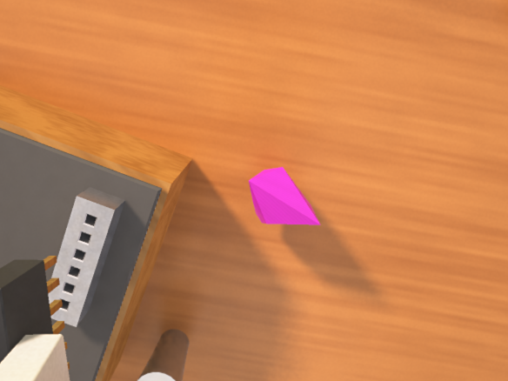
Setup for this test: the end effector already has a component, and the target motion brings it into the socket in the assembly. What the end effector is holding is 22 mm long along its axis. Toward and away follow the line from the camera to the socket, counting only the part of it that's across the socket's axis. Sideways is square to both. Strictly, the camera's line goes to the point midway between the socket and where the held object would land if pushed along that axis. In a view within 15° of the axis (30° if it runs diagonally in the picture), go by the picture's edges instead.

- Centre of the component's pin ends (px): [59, 313]
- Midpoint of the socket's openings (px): [76, 263]
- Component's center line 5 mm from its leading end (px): [47, 324]
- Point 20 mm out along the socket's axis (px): [40, 300]
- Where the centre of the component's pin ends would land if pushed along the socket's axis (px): [93, 274]
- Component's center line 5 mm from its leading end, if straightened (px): [49, 325]

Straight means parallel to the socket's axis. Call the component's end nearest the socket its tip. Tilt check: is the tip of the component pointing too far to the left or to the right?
right

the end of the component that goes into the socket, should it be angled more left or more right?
left

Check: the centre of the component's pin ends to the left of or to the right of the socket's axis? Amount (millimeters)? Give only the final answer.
Right, 5.1 mm

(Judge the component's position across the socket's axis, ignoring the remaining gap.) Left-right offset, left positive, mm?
-5.1 mm

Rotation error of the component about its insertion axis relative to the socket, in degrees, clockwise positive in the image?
-23

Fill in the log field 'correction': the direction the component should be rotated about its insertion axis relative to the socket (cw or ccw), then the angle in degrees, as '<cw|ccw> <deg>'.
cw 23
